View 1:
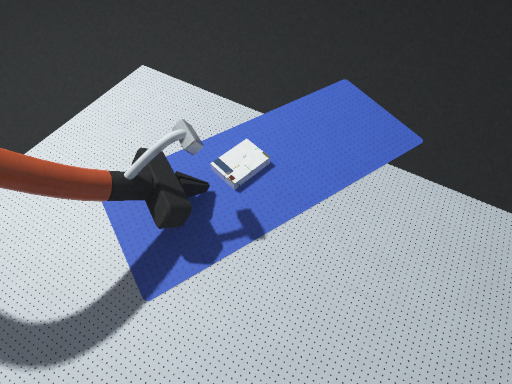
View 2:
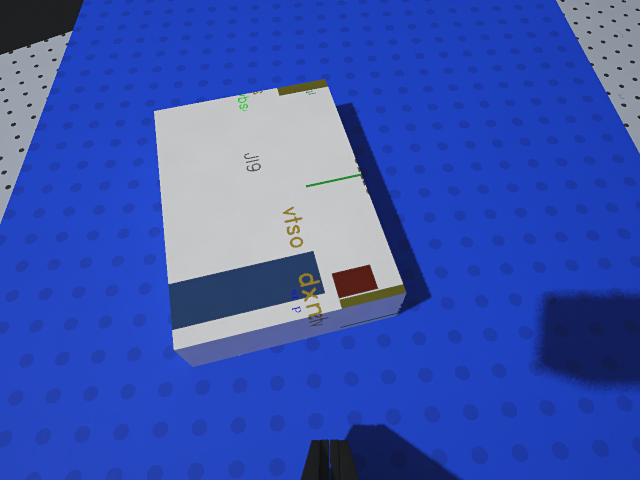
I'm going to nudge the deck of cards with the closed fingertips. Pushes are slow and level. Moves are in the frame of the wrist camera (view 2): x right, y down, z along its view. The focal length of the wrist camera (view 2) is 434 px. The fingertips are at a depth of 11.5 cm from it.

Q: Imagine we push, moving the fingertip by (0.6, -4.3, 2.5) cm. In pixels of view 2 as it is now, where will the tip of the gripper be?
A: (347, 288)

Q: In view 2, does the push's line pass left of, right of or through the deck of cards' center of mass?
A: Right of it

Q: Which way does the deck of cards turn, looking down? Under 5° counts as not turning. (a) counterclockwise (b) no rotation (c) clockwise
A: a

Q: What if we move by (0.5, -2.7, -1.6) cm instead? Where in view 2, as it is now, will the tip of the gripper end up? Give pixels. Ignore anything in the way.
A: (351, 377)

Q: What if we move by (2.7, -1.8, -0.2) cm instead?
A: (431, 394)

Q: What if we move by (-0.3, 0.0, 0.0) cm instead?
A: (319, 460)

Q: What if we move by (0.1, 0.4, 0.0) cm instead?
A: (334, 475)

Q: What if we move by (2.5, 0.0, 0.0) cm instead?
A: (425, 460)
